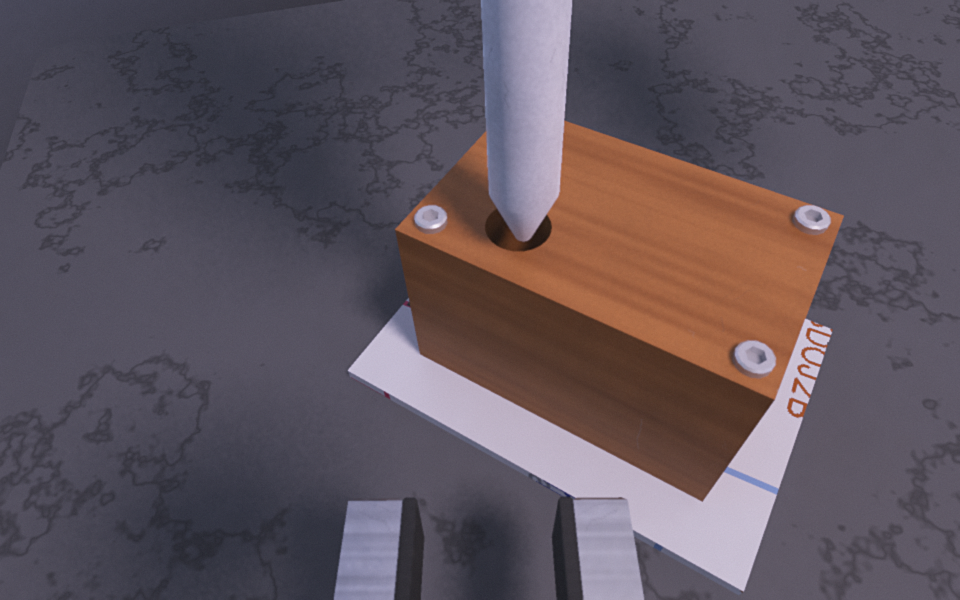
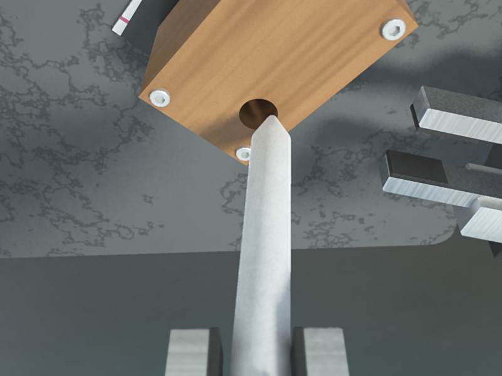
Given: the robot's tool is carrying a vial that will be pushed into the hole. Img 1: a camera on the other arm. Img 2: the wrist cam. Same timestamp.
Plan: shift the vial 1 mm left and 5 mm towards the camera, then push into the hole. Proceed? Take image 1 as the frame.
No. That move goes the wrong way. Swing the vial's tail end 3° towards the camera, pivoting on its leading end. Shift the vial 1 mm left and 5 mm away from the camera. Then slide it straight in.

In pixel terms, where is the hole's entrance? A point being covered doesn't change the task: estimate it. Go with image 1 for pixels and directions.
(518, 226)

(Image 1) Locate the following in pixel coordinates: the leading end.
(523, 235)

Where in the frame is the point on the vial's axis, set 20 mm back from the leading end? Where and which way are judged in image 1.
(524, 153)

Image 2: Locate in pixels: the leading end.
(272, 118)

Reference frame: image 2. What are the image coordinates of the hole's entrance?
(258, 114)

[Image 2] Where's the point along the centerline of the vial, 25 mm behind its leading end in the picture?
(269, 168)

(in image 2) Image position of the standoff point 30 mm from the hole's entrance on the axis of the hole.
(259, 174)

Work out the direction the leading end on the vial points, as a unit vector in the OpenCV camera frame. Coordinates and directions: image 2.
[0.06, -0.73, 0.68]

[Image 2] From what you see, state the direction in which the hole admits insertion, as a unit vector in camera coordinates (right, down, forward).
[0.00, -0.73, 0.68]

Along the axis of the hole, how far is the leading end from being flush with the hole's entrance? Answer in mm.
2 mm

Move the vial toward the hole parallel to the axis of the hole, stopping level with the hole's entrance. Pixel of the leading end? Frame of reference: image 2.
(271, 114)

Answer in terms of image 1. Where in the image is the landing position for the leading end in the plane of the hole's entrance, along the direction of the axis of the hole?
(523, 243)
